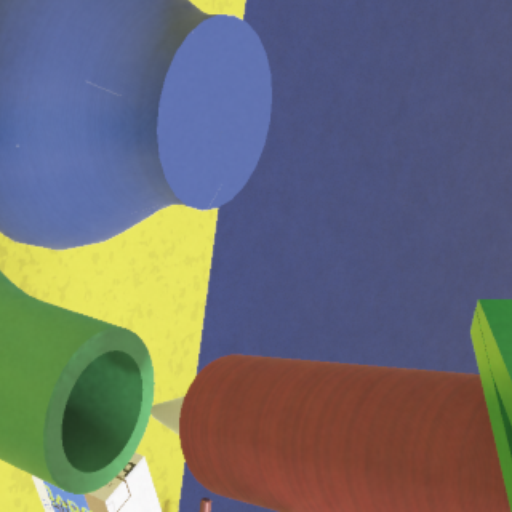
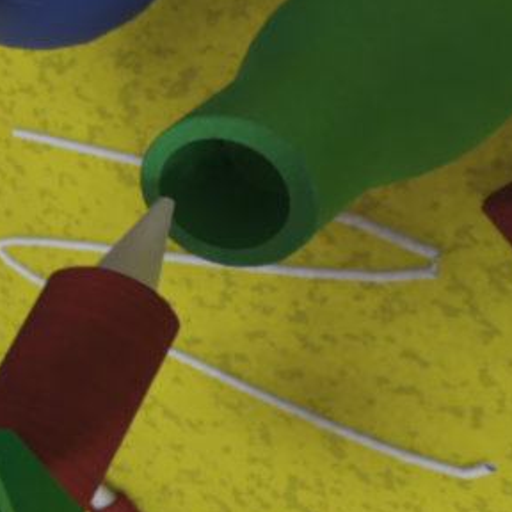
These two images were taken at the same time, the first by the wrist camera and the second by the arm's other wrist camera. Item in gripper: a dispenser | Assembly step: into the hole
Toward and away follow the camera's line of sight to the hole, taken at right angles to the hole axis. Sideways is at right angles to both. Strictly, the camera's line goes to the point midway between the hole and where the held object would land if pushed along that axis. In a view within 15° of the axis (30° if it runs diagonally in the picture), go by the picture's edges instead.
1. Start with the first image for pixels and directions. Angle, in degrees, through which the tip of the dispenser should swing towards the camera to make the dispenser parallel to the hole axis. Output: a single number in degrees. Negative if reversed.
23
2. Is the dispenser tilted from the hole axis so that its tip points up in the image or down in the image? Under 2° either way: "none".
Down
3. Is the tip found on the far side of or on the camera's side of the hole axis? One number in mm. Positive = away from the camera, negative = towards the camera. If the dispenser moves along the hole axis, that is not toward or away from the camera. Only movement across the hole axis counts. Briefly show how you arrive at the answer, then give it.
The first image: tip at [156, 411], hole at [103, 411]
The second image: tip at [166, 201], hole at [220, 195]
Let g be the gap along the axis, d the offset away from the first image's camera, and s the offset downward in the first image
s ≈ -2.9 mm
In the first image it looks 7.4 mm out along the axis: 0.81 g + 0.59 d + 0.01 s = 7.4
In the second image it looks -4.1 mm across the axis (down is positive): -0.95 d + 0.32 s = -4.1
Solving: g = 6.7 mm, d = 3.3 mm
So: 3.3
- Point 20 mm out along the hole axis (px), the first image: [212, 455]
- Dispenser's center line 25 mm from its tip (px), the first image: [262, 429]
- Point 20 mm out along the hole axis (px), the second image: [140, 258]
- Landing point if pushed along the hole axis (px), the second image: [192, 182]
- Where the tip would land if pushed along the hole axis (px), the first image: [122, 398]
